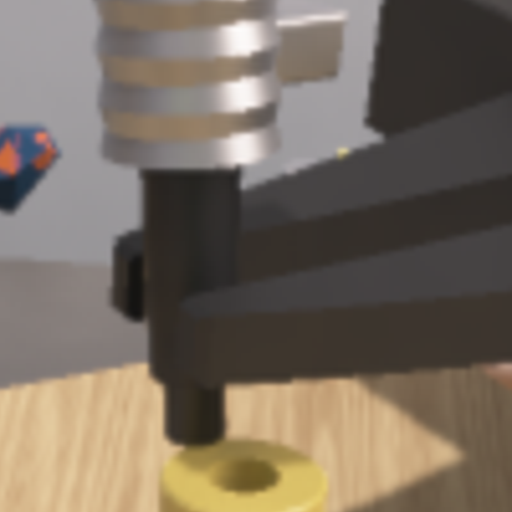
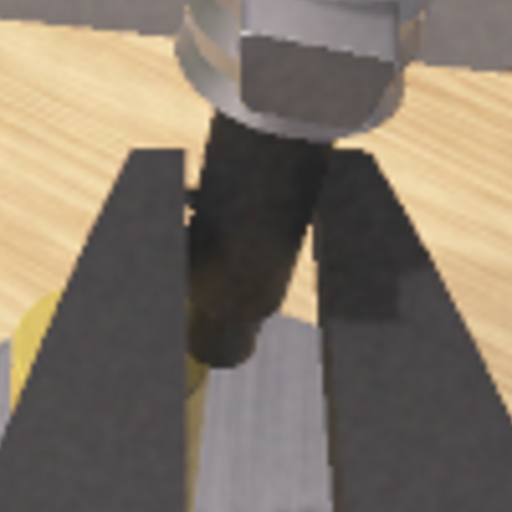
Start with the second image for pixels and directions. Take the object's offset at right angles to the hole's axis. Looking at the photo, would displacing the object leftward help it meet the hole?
Yes

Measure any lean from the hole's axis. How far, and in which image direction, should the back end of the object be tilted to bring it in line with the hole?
6° to the left

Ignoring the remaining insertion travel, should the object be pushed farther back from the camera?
No.

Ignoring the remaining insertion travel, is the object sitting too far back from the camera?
Yes.
